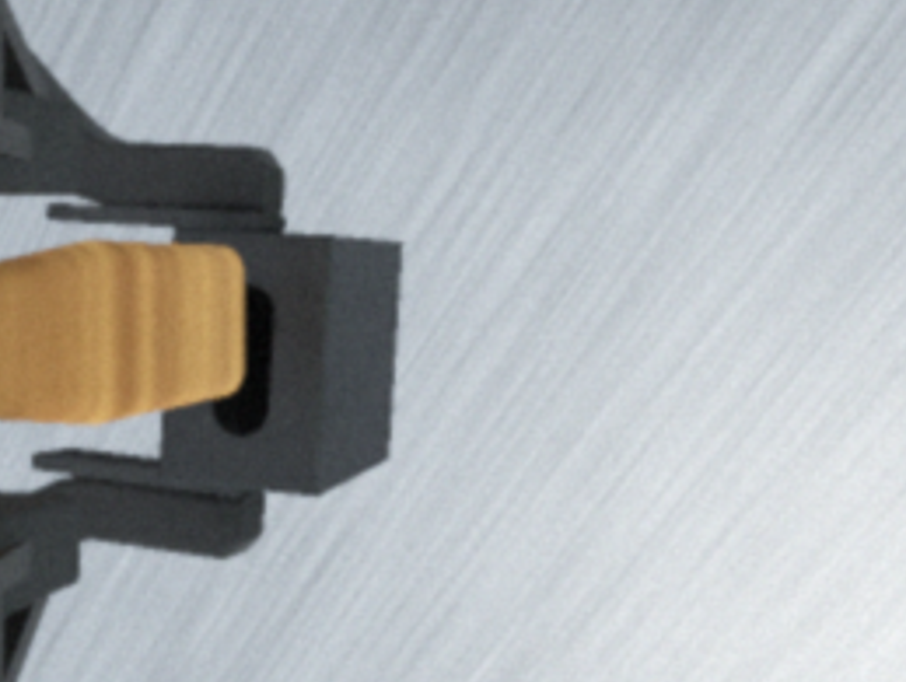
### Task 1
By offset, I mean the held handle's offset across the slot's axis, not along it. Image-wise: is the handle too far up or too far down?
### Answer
Too far up

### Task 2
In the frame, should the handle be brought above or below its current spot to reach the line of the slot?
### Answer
Below

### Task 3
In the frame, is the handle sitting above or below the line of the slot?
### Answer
Above

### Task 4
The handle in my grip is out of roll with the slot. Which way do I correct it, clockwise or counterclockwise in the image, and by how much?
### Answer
Clockwise, by 4°.
